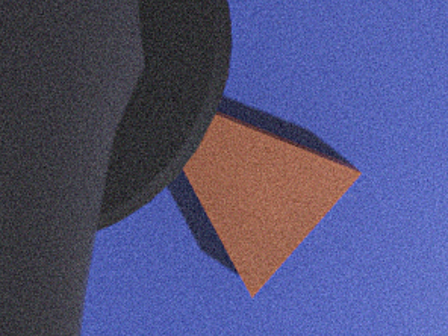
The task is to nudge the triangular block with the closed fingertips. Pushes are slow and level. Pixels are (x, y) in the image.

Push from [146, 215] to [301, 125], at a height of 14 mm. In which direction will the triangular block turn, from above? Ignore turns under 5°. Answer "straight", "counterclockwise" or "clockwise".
clockwise
